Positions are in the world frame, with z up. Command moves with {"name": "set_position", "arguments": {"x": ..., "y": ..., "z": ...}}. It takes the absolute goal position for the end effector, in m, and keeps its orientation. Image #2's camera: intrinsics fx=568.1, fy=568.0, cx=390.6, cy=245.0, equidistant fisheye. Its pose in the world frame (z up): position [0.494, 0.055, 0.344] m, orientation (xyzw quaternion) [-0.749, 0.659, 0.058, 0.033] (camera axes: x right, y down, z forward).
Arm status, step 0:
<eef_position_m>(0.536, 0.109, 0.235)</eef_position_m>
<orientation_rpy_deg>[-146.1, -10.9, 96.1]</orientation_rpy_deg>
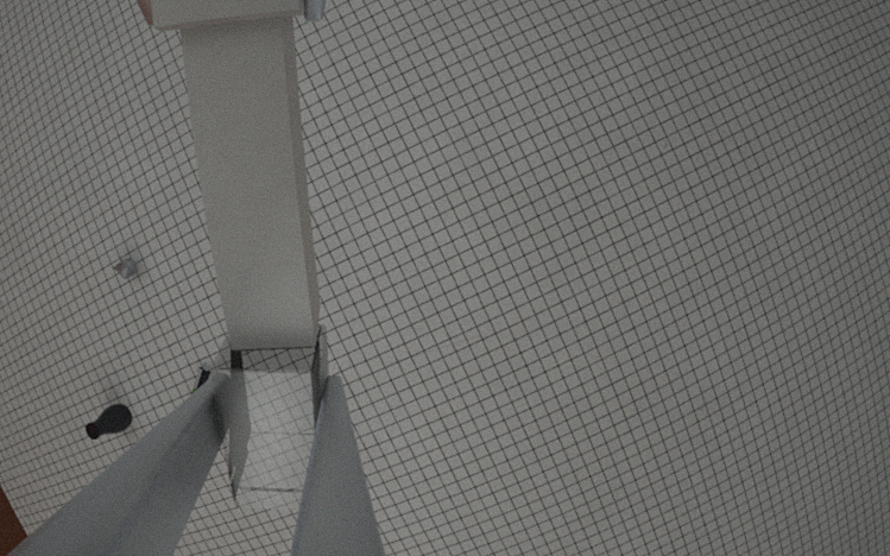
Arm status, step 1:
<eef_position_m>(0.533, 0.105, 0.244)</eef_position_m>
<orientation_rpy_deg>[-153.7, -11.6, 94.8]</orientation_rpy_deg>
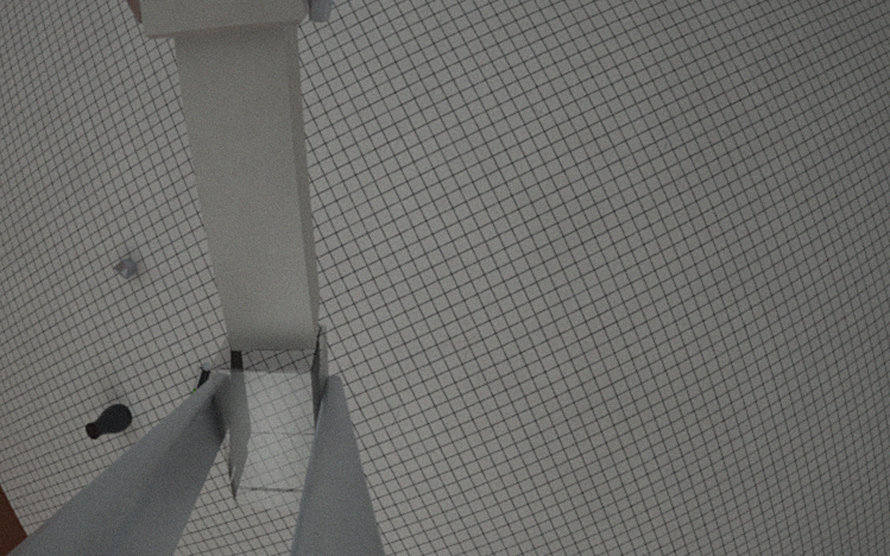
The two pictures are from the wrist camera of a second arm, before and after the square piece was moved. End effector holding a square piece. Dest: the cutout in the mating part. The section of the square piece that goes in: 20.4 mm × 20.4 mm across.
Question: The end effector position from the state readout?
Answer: (0.533, 0.105, 0.244)
